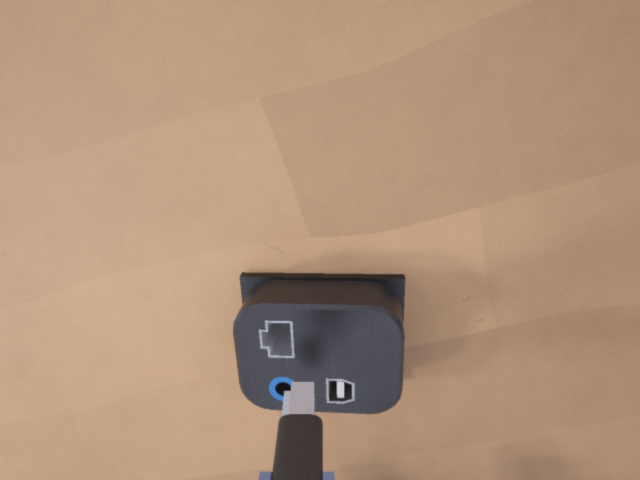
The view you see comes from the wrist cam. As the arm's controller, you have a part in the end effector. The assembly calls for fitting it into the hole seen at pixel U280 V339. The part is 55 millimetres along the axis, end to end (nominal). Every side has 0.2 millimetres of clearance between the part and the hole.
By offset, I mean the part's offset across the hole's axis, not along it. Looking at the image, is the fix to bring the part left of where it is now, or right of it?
The fix is to bring it left.
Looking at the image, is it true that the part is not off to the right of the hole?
No
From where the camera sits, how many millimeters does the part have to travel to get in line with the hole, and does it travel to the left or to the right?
11.1 mm, to the left
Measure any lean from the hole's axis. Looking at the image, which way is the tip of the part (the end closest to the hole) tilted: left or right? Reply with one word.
left
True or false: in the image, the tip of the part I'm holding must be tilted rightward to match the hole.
True
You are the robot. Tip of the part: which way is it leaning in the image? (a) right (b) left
b
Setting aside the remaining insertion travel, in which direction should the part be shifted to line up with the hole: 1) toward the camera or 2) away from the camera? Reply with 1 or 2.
1
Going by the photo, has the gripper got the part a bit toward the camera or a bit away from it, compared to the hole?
A bit away from the camera, 10.1 mm.
